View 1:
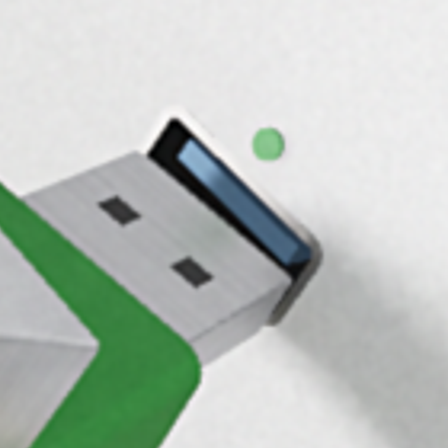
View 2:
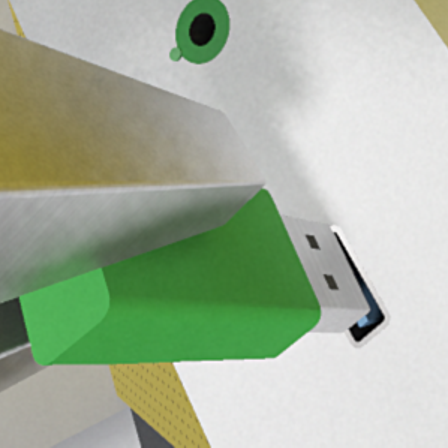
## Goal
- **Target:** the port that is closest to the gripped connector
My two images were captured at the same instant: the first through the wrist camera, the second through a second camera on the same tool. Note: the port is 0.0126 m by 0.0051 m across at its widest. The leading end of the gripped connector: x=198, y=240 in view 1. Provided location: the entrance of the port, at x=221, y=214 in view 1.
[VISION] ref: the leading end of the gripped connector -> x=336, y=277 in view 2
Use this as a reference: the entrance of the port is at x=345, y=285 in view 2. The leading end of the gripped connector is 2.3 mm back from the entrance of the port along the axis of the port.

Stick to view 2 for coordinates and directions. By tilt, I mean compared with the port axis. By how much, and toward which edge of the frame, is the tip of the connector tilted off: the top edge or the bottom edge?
10° toward the bottom edge
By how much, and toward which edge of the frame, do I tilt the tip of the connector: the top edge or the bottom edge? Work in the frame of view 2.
10° toward the top edge
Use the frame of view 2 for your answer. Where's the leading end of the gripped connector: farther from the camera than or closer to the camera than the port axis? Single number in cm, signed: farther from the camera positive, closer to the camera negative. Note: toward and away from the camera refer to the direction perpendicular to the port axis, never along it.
0.0
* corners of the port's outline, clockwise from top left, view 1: x=174, y=111, x=317, y=253, x=269, y=319, x=129, y=177
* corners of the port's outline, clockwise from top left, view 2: x=306, y=254, x=335, y=228, x=387, y=319, x=356, y=344
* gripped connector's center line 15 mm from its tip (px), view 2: x=251, y=268
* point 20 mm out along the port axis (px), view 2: x=225, y=314
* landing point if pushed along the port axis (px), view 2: x=347, y=274
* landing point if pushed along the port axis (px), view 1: x=222, y=236
